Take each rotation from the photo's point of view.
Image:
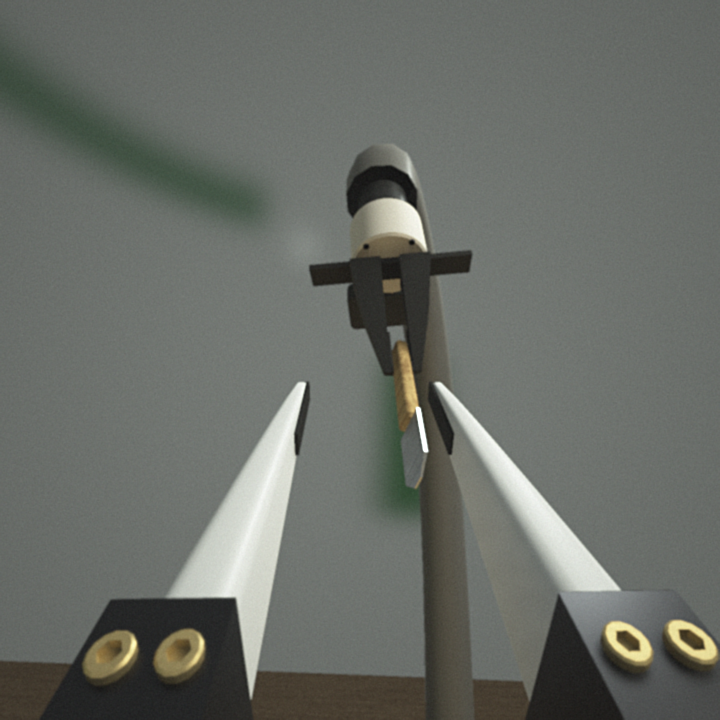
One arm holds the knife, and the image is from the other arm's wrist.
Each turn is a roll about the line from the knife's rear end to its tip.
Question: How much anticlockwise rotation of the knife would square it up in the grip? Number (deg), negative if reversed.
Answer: 22.0

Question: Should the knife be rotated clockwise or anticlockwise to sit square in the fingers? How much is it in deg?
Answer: Anticlockwise, 22.0°
